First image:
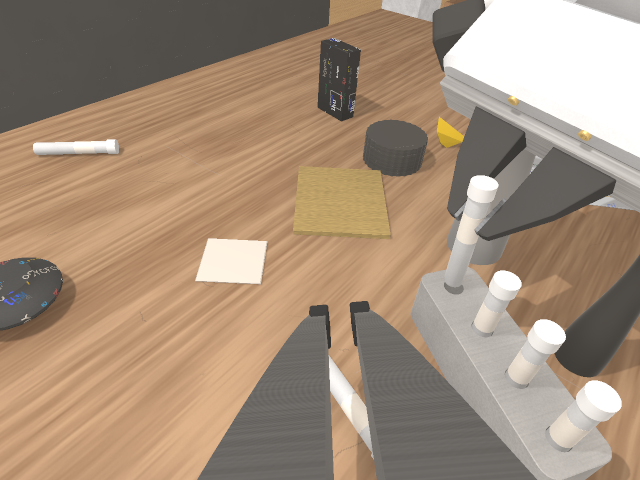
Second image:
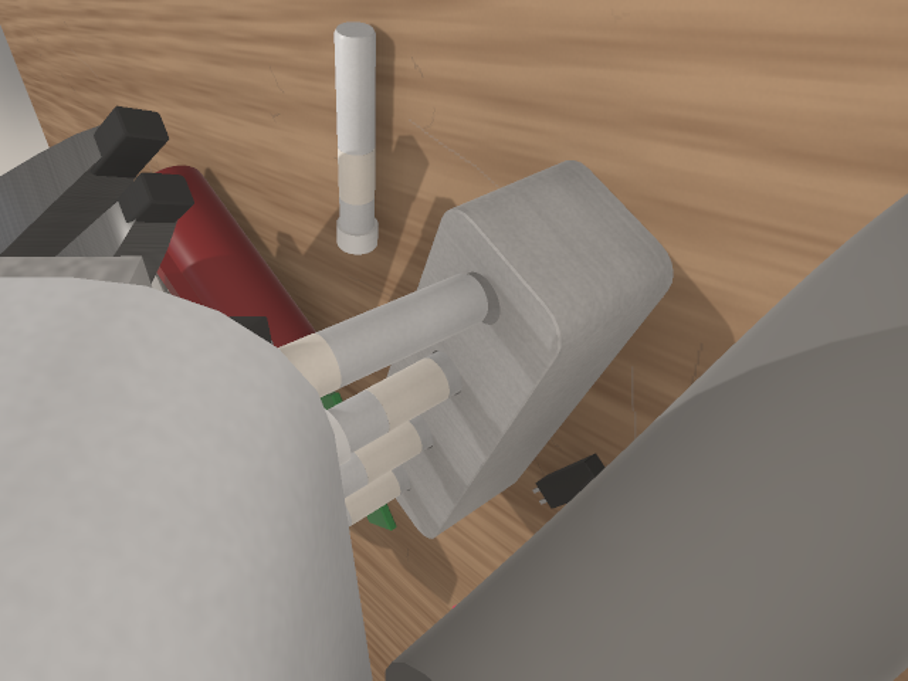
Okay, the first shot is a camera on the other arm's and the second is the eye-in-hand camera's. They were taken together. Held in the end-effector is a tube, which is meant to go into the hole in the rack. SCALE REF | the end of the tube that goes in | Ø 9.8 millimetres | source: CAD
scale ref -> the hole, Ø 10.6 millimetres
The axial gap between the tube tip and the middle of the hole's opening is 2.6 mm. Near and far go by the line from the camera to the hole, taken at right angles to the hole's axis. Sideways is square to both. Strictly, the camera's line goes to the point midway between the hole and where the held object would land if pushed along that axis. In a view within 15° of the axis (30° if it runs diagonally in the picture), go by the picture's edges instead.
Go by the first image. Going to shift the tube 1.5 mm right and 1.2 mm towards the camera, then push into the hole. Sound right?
No. Swing the tube's back end 2.6° right, pivoting on its tip. Then make that move, and push it straight in.
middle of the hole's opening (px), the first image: [453, 286]
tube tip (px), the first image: [452, 281]
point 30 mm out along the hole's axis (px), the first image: [470, 246]
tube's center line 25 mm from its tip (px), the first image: [463, 246]
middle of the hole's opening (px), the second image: [480, 298]
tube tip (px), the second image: [472, 297]
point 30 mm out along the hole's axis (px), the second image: [344, 367]
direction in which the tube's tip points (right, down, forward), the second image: [0.78, -0.37, 0.51]
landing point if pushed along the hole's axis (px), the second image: [483, 291]
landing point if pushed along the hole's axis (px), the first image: [451, 284]
